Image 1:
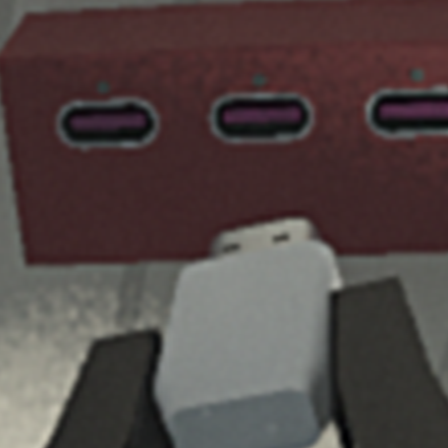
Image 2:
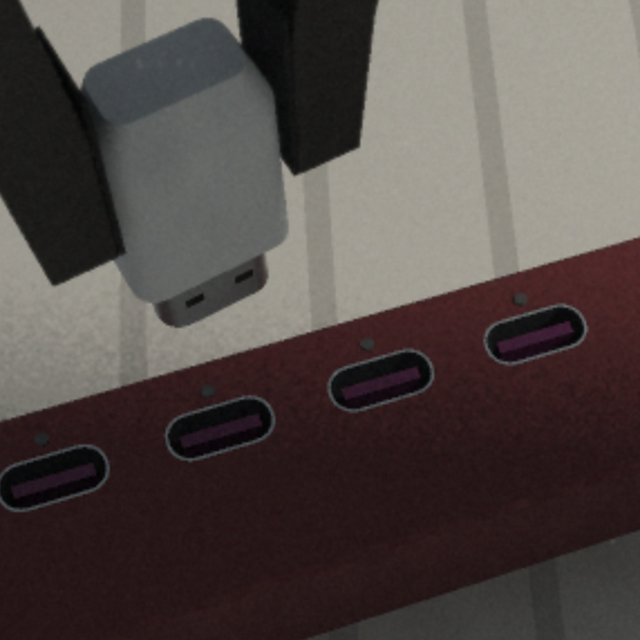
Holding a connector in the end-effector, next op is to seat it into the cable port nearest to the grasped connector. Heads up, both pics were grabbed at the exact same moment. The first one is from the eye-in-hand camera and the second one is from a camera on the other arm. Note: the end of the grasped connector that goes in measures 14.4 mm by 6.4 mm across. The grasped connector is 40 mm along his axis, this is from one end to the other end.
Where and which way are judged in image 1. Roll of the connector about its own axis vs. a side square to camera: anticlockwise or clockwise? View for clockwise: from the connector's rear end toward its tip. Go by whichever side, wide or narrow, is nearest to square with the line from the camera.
anticlockwise
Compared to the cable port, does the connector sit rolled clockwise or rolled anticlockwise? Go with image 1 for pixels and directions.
anticlockwise
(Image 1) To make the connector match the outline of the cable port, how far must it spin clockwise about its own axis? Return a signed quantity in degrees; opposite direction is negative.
11
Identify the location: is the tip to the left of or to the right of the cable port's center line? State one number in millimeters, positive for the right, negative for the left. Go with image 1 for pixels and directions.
2.3
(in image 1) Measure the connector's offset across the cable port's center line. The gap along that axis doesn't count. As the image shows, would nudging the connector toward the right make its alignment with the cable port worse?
Yes
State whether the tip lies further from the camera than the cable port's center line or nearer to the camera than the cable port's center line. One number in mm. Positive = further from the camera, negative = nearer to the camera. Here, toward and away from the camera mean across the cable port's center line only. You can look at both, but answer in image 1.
2.2
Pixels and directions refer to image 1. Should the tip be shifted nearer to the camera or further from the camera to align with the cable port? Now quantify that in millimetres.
nearer, 2.2 mm
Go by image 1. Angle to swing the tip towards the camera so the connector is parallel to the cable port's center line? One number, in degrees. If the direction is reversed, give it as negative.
-1
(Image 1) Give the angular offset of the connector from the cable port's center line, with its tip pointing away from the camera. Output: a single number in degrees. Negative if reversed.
-1
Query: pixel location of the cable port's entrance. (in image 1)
[261, 117]
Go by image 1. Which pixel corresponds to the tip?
[264, 246]
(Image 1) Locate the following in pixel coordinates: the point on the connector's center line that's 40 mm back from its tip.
[244, 428]
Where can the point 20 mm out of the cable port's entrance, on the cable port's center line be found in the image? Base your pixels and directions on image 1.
[255, 169]
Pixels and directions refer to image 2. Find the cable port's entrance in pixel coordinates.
[220, 428]
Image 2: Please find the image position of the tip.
[211, 289]
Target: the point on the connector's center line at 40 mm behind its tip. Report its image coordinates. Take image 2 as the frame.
[165, 71]
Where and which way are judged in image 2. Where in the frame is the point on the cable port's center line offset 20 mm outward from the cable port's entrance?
[206, 357]
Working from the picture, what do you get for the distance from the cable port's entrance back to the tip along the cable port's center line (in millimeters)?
39.0 mm
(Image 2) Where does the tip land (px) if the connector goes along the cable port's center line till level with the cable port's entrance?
[238, 439]
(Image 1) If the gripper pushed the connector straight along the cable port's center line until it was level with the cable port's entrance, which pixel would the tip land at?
[274, 132]
